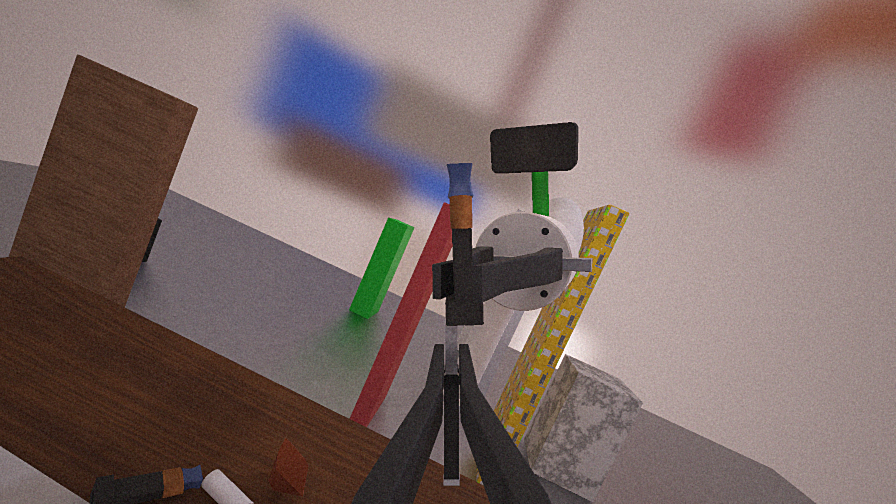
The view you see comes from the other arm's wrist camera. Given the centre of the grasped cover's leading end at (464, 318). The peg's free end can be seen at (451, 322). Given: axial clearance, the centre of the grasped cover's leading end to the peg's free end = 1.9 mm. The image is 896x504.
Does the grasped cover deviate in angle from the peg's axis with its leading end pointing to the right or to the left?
right

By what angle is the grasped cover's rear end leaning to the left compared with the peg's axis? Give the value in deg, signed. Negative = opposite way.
+2

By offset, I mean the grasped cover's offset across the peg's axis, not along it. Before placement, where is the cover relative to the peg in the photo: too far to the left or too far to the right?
It's too far to the right.

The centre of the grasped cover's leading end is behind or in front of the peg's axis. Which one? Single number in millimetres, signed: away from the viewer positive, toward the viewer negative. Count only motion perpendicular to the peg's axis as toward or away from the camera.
+0.4

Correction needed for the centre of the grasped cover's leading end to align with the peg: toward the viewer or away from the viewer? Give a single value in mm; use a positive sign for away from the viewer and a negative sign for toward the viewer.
-0.4

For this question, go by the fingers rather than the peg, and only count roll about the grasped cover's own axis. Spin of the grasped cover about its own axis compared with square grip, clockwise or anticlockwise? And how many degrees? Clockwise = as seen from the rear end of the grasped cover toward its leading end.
anticlockwise, 24°

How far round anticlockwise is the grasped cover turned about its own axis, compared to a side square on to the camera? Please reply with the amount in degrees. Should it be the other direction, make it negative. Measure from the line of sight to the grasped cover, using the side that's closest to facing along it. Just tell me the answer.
0
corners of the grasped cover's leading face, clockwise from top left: (447, 311), (480, 310), (484, 325), (445, 326)
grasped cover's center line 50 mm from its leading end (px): (460, 201)
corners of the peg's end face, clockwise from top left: (446, 319), (457, 319), (457, 326), (445, 326)
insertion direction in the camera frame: [0.00, 1.00, 0.06]
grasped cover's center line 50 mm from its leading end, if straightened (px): (464, 201)
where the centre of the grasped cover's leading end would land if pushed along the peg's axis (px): (464, 322)
